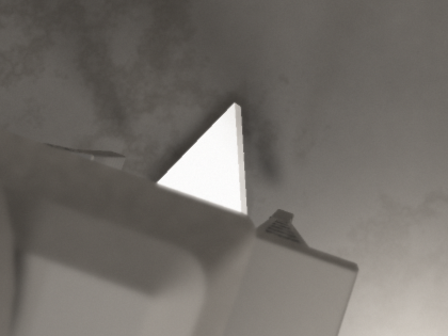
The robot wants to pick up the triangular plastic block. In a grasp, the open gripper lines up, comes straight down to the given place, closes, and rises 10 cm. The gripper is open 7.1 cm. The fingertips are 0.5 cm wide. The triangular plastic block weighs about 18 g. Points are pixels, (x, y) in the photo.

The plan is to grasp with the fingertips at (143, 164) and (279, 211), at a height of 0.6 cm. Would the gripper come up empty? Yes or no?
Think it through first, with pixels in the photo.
Way in: clear.
The fingers overlap it by 0.9 cm from their tips.
Width at the pads: 3.9 cm
Once gripped, the pads press on it about 25° from head-on.
Weight: about 18 g
Center of mass: (210, 176), 0.5 cm horizontally from the middle of where it's gripped
The pads can hold that.
Answer: No
